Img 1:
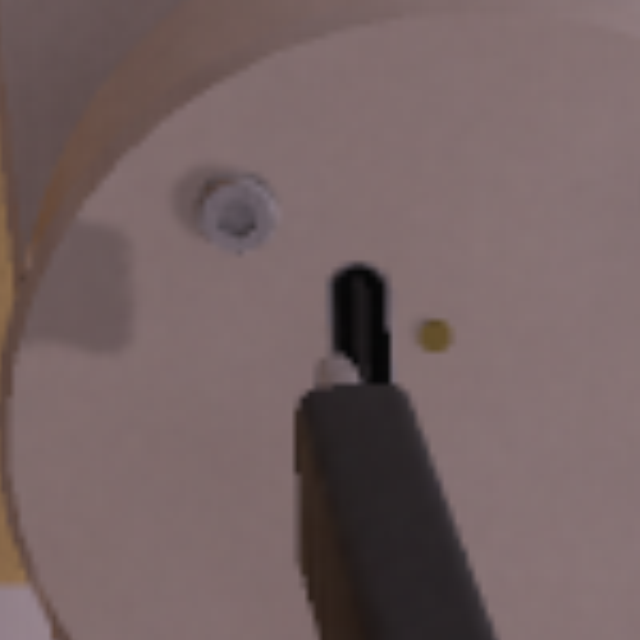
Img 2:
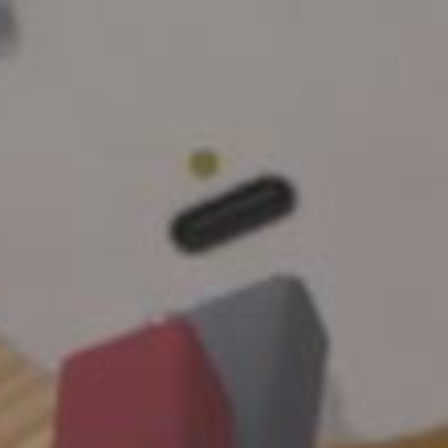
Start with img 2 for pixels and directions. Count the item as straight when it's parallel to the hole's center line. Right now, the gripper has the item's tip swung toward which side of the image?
Right

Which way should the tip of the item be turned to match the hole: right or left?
Left

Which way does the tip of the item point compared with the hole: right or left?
Right

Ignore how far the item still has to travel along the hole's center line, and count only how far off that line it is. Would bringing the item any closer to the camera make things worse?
No

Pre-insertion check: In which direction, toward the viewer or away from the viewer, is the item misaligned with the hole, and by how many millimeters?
Away from the viewer, 1 mm

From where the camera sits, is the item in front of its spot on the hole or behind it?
behind

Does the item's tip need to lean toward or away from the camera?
It needs to lean toward the camera.
